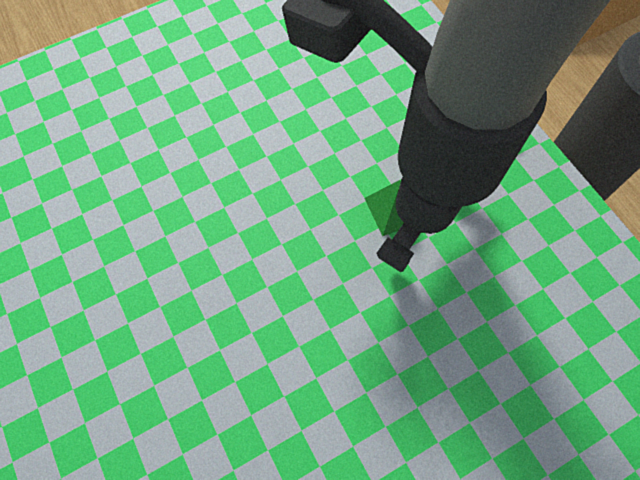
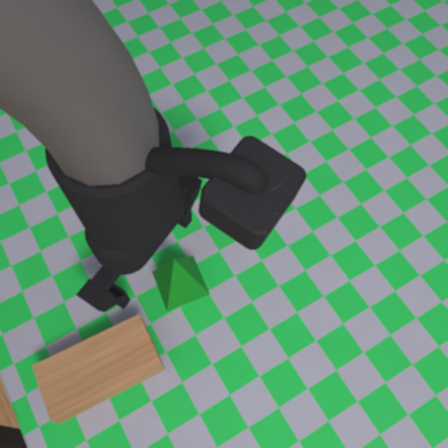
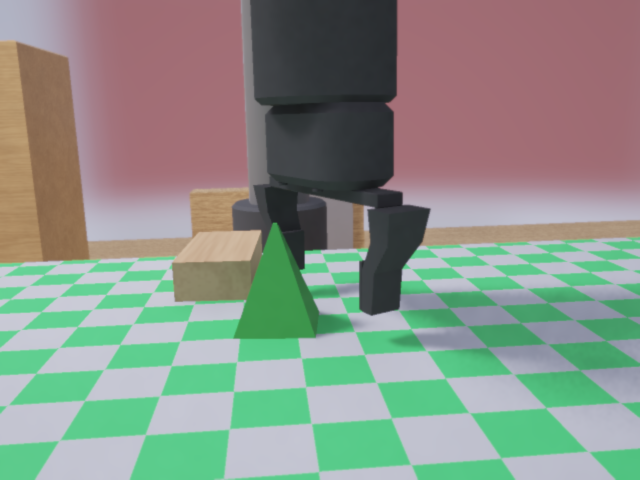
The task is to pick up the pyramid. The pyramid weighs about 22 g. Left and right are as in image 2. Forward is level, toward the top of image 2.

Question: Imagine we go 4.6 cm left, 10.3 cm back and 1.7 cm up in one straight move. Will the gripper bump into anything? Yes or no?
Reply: Yes
